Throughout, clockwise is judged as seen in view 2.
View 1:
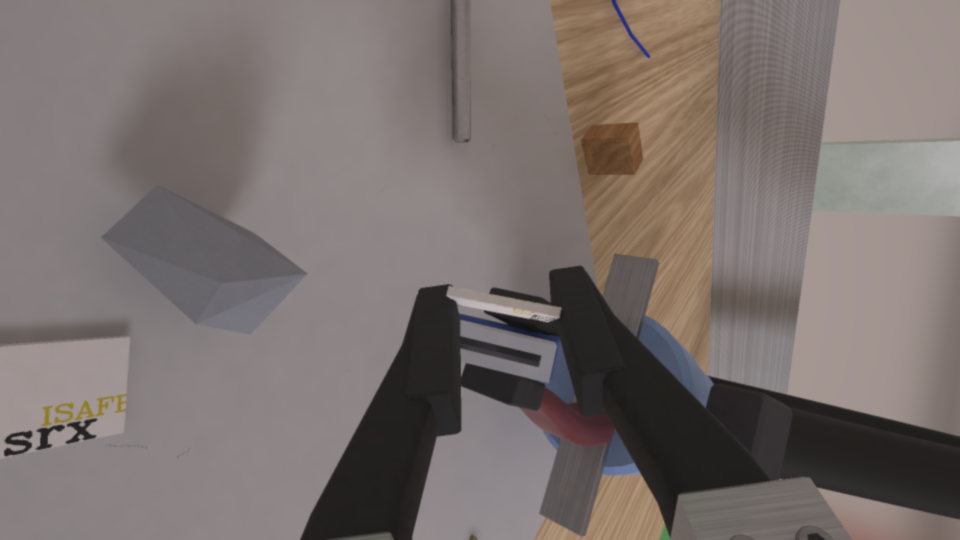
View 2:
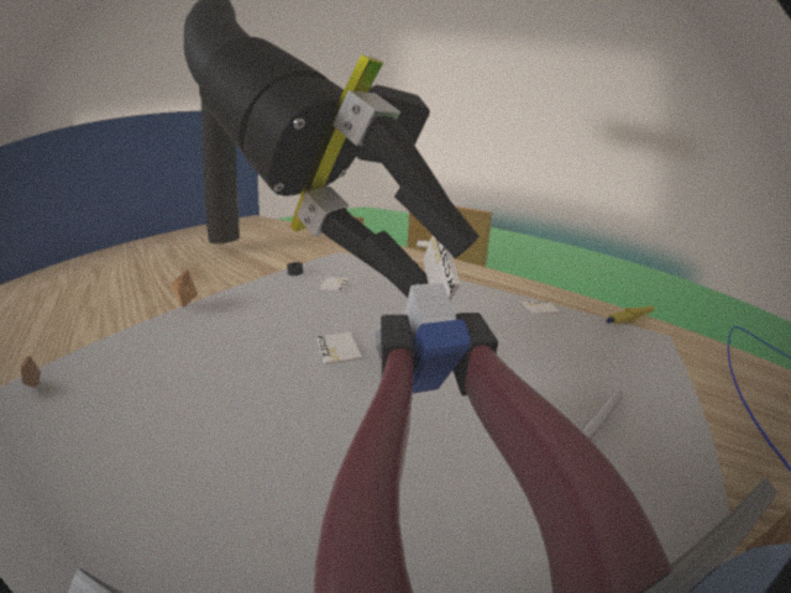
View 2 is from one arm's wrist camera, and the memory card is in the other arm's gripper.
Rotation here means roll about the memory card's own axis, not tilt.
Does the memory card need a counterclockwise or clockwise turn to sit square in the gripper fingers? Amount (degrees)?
19° clockwise
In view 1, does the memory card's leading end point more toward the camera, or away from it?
away
